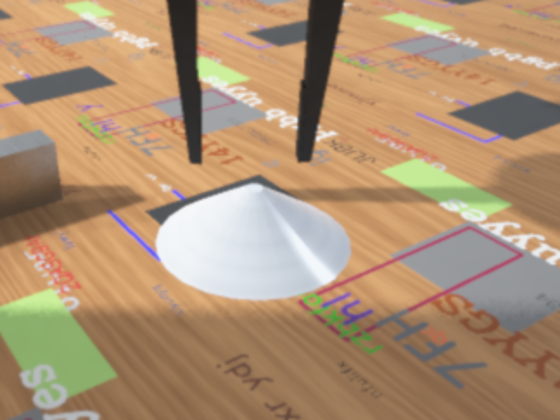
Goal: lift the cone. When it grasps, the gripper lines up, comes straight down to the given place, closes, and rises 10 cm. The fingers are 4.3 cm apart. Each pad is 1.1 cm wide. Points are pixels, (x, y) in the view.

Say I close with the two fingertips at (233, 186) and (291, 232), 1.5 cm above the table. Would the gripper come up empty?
Yes
